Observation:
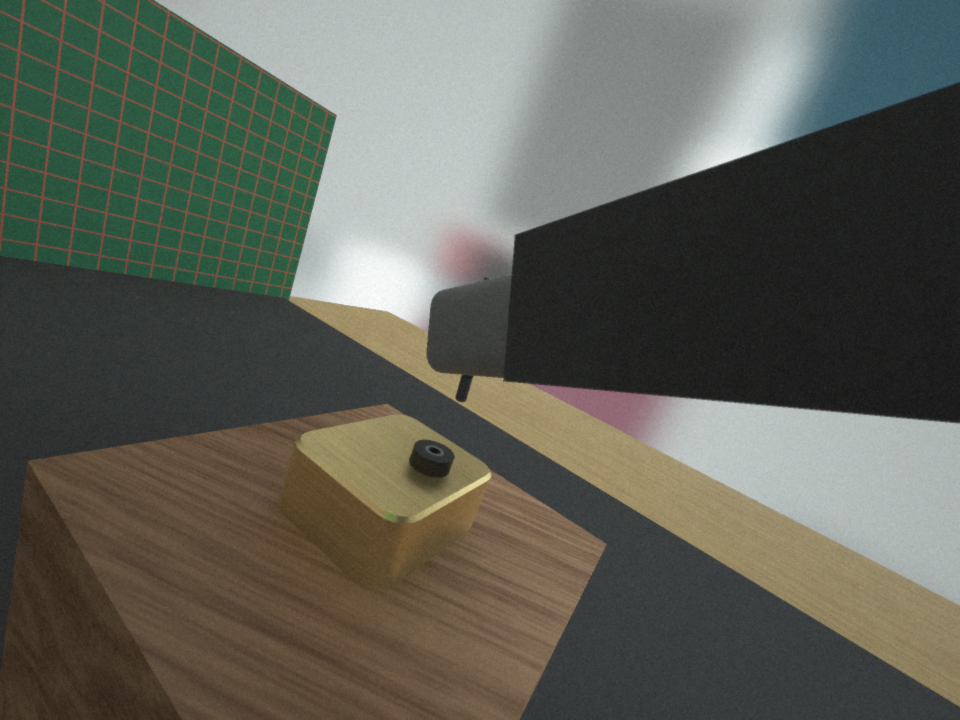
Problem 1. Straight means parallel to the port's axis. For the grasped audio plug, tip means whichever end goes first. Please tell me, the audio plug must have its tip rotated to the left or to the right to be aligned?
To the left.
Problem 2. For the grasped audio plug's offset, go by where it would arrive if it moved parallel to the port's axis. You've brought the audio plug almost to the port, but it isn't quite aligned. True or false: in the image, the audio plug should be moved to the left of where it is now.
True
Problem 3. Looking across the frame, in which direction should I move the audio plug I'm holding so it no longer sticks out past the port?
To the left.
